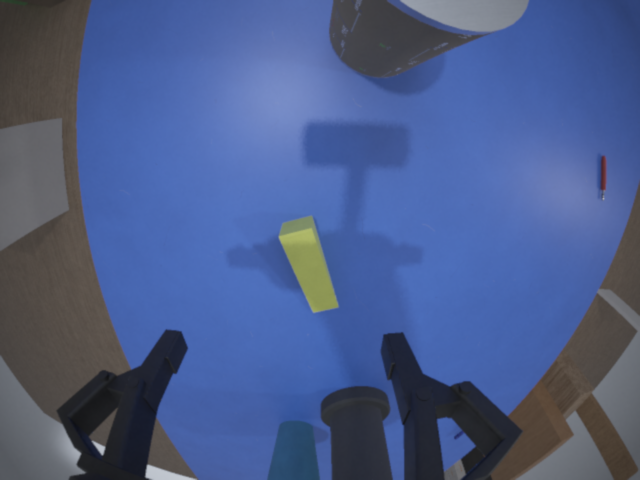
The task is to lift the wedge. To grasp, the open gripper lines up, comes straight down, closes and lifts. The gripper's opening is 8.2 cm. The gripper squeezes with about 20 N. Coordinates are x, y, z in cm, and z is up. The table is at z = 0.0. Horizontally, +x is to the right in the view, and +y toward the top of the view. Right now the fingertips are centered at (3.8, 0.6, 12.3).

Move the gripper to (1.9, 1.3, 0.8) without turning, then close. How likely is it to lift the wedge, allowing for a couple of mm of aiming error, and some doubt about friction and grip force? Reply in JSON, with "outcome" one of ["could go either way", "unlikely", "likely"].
{"outcome": "unlikely"}

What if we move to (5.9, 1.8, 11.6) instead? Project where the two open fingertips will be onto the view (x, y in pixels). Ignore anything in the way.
(229, 310) and (432, 305)

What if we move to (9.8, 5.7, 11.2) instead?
(328, 212) and (524, 214)
